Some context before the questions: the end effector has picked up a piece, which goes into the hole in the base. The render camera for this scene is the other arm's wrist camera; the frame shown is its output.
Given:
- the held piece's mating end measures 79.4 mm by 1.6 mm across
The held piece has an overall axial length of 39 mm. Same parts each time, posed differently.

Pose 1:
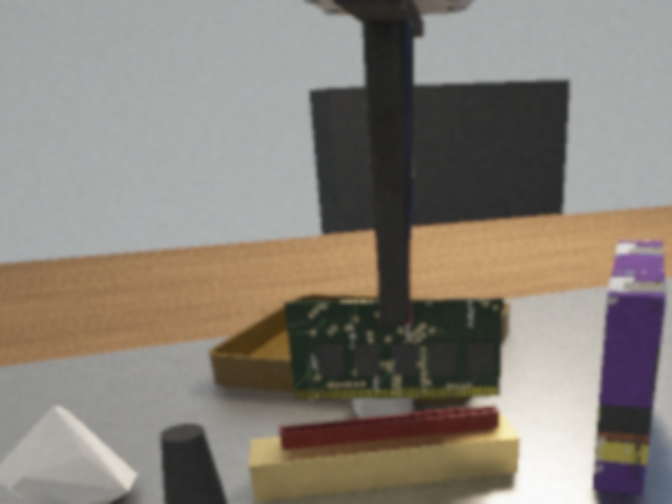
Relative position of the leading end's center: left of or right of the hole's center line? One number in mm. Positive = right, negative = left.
2.9
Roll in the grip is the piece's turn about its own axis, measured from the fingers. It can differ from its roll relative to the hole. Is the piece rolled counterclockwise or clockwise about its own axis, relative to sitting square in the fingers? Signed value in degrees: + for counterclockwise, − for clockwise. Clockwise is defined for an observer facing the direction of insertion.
2
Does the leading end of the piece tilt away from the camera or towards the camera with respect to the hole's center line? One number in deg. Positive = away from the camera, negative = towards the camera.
3

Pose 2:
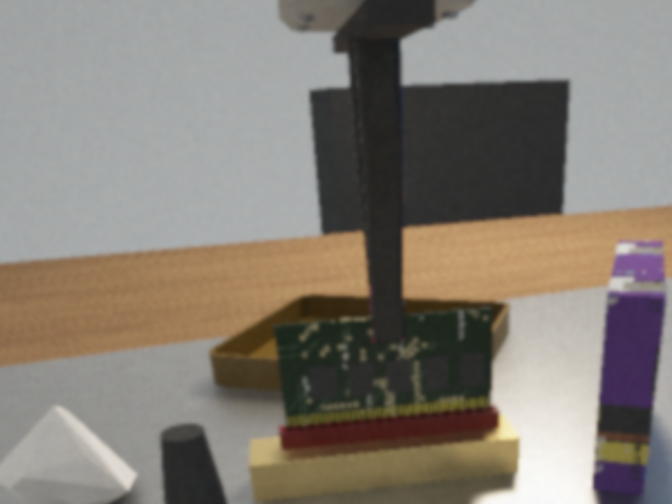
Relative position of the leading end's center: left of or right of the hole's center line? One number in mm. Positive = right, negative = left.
0.0
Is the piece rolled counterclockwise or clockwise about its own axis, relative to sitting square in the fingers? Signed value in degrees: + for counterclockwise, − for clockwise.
0
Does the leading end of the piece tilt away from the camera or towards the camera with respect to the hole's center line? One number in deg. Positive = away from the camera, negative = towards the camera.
0

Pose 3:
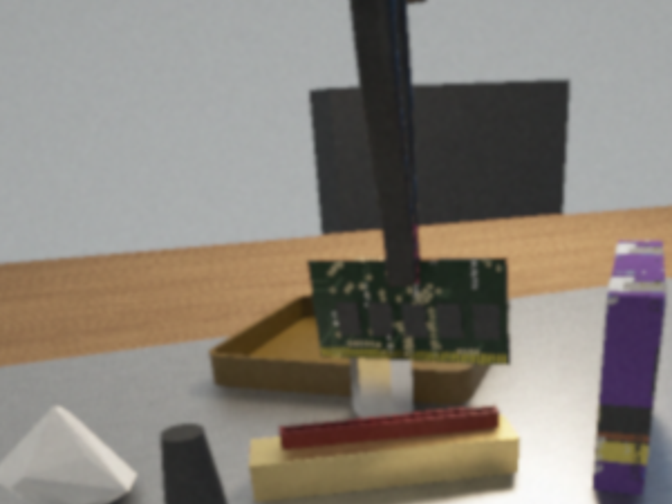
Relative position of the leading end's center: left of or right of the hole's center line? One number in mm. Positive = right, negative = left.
8.8
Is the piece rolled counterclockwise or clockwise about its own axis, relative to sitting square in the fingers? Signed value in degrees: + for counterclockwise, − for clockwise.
-14
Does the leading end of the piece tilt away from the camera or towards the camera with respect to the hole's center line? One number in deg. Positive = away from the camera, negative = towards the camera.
-1

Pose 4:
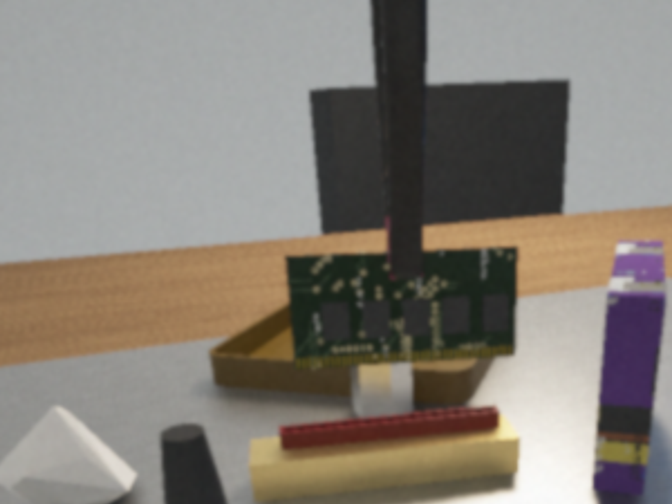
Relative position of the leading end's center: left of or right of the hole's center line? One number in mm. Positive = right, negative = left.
6.9
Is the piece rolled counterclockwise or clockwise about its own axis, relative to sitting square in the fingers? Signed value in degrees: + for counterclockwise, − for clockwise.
-2
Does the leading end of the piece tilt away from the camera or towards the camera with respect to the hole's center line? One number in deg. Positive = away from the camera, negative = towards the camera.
-5

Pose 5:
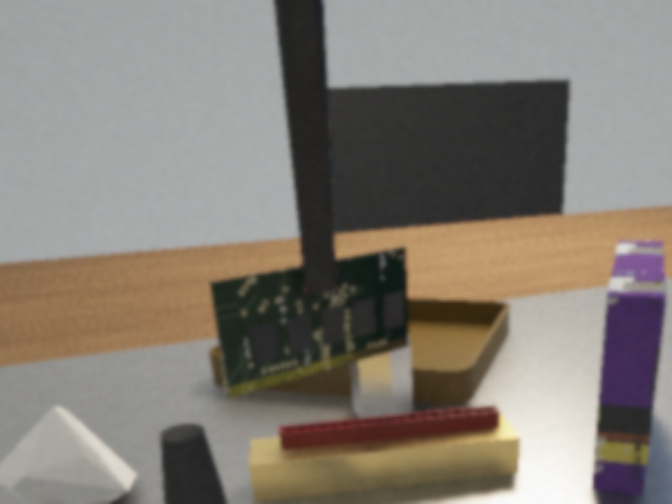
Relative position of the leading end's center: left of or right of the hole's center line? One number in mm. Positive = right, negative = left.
-23.0
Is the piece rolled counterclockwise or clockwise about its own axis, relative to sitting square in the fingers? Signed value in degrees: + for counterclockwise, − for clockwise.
31
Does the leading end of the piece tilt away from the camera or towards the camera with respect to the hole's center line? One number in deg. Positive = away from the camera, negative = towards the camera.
0

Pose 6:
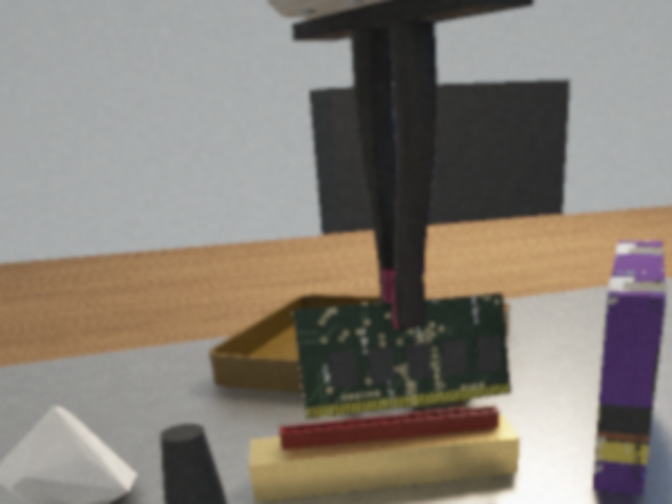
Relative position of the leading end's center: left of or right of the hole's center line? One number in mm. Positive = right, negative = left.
8.4
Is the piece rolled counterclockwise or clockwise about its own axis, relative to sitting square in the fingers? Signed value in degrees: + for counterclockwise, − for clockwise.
-16
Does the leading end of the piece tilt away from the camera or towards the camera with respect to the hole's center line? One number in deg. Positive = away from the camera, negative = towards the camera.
-19
